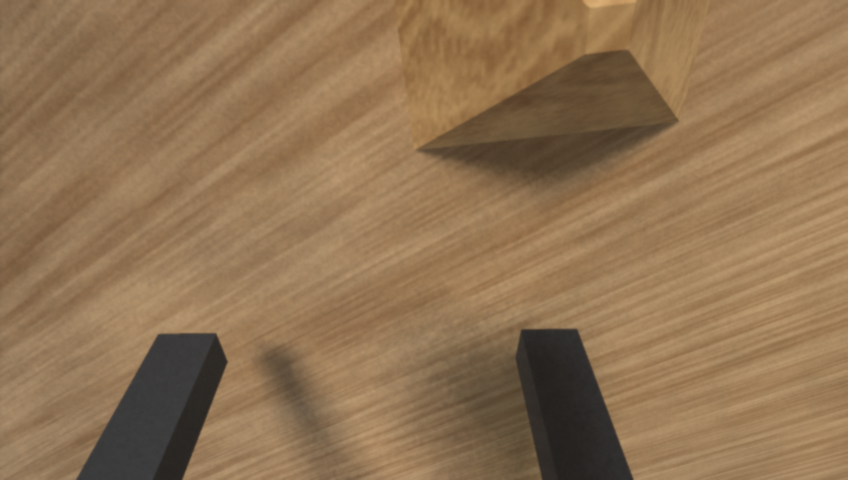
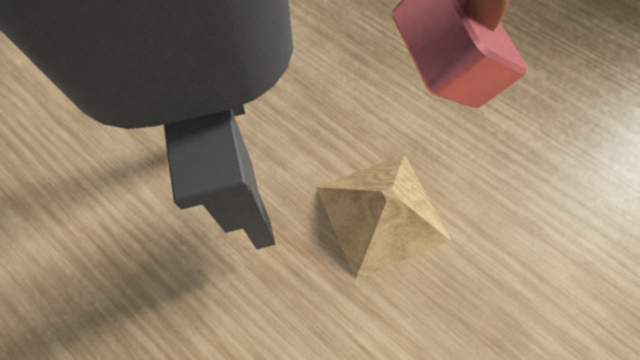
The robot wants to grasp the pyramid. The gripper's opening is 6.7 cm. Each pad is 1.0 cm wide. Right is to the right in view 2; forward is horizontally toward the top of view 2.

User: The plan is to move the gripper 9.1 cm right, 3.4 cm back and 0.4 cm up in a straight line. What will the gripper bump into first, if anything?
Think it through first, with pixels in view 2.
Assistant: Path of the gripper's tip: (248, 167) to (423, 225)
Height above the table: 2.7 cm to 3.1 cm
Nothing is in the way.
Answer: Nothing
